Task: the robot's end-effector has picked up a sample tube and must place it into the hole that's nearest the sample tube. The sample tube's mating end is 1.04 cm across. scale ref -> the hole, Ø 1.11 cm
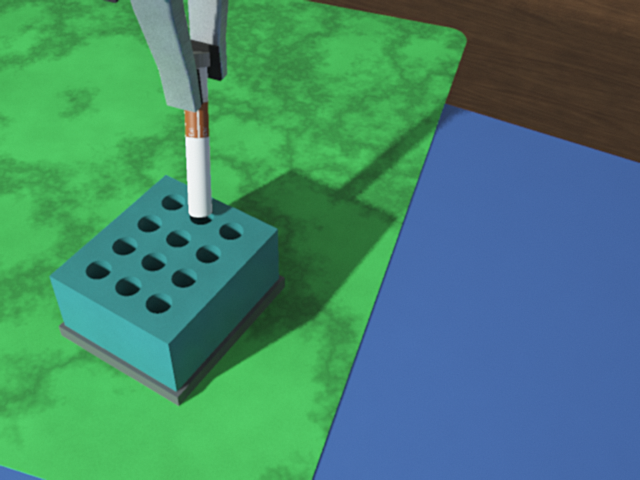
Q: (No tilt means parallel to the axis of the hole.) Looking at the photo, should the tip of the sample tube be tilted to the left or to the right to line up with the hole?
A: To the right.
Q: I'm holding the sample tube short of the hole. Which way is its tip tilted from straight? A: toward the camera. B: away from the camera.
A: A
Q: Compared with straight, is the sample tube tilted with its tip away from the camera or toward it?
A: It's tilted with its tip toward the camera.
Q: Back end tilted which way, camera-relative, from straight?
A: Away from the camera.
